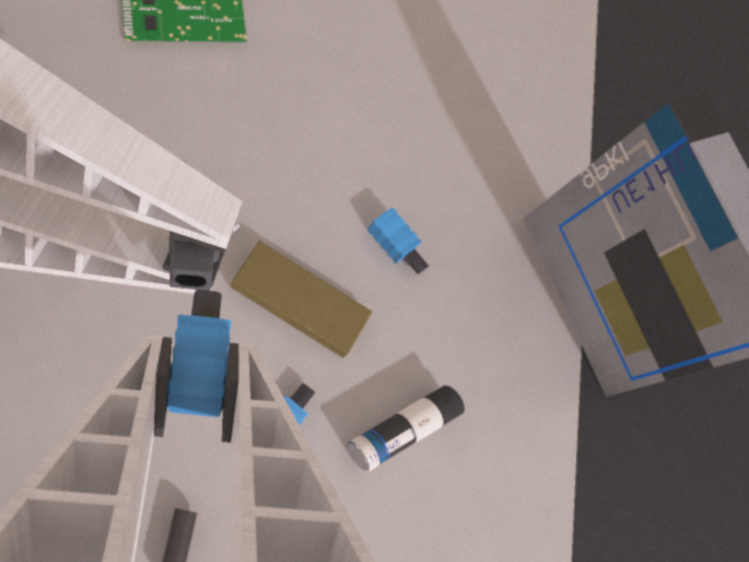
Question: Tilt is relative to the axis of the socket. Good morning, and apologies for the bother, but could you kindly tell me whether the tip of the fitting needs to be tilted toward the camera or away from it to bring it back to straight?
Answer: Away

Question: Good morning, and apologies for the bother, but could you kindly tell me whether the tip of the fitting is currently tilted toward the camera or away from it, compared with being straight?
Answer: Toward

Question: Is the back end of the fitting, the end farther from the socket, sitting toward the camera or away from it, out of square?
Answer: Away from it

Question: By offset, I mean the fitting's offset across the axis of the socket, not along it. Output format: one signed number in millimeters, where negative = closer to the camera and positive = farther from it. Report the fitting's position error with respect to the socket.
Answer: -7

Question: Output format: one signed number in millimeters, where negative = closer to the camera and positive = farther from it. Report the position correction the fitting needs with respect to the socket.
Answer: 7

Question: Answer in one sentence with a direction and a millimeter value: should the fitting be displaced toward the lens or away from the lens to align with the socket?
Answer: It should be displaced 7 mm away from the lens.

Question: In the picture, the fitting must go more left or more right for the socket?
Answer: More left

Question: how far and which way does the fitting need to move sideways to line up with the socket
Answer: 5 mm left
